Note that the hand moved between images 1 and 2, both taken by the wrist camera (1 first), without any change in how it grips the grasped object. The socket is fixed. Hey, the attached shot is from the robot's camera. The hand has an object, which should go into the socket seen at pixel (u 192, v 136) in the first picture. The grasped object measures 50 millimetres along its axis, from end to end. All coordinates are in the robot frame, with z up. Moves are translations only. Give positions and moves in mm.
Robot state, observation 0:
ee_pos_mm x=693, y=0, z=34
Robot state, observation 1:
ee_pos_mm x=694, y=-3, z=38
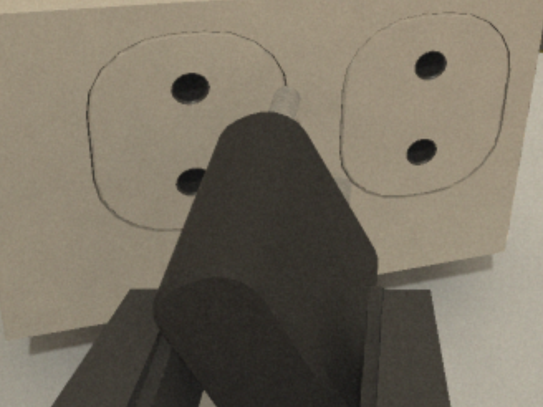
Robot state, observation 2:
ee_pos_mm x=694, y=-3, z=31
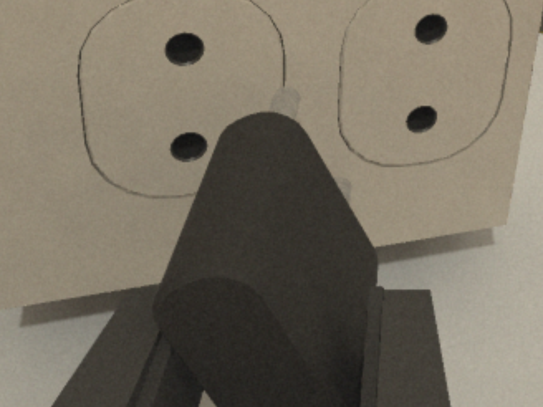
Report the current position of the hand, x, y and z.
x=694, y=-3, z=31
